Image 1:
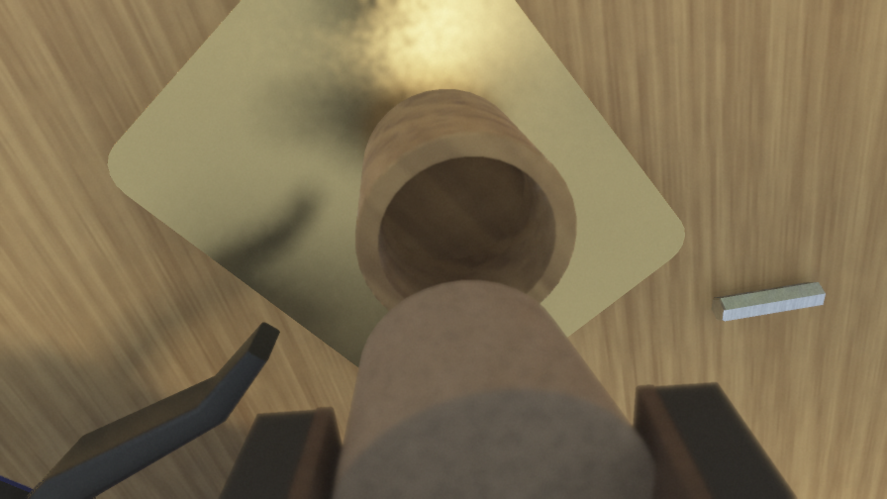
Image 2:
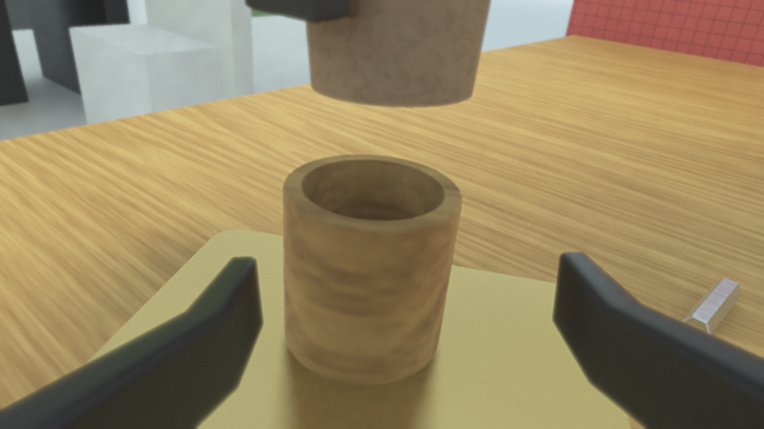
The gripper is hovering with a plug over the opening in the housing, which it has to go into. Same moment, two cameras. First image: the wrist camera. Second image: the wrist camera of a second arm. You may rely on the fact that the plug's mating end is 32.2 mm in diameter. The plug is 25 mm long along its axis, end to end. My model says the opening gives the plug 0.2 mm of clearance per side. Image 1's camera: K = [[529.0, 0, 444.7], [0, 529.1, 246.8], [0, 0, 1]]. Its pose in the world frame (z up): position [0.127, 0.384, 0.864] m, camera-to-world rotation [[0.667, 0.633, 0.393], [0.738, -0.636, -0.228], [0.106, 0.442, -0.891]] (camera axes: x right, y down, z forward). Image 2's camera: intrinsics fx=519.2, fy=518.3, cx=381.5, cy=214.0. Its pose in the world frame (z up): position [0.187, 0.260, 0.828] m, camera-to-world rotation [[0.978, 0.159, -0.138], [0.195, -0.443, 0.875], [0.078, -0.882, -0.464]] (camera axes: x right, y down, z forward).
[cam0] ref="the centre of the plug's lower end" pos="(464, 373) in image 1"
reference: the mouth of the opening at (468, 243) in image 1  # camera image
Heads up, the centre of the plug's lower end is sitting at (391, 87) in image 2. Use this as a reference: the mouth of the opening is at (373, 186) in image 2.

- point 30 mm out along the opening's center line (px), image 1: (501, 342)
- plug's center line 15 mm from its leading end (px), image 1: (480, 450)
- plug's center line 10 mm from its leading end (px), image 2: (394, 31)
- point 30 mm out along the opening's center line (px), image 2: (384, 51)
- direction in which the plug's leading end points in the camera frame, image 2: [-0.05, 0.90, 0.43]
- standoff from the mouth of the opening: 25 mm
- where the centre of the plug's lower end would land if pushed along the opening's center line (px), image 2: (381, 205)
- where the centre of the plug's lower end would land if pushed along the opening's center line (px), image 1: (445, 285)
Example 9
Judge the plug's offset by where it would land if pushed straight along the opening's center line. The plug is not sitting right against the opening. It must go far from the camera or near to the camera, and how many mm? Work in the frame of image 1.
Near to the camera, by 7 mm.
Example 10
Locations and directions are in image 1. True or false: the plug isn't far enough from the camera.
False
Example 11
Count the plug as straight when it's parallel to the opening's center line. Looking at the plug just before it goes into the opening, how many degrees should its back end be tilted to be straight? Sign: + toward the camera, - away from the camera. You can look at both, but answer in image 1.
-3°
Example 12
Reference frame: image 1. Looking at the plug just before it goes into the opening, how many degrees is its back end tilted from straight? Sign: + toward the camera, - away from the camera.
+3°
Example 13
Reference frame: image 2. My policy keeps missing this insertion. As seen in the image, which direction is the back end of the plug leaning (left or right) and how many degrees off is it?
Left, 2 degrees
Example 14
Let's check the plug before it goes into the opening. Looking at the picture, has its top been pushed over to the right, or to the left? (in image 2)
Left
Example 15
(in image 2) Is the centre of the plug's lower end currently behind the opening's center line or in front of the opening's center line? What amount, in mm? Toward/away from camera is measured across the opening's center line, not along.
in front, 9 mm
